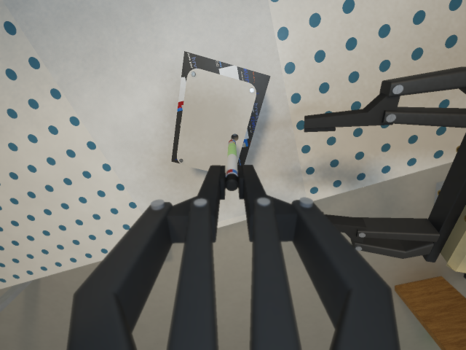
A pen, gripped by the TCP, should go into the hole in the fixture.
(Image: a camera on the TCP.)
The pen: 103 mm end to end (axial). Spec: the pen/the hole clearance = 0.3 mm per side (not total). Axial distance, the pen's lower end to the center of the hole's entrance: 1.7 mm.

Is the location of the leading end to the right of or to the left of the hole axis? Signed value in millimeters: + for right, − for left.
-3
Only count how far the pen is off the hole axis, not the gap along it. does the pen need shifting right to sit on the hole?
yes
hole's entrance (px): [234, 137]
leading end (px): [232, 138]
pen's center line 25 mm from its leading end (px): [232, 145]
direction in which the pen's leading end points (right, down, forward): [0.00, -0.43, 0.90]
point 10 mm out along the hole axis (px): [234, 139]
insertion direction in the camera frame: [0.00, -0.42, 0.91]
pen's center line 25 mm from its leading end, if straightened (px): [232, 145]
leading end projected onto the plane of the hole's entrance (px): [232, 138]
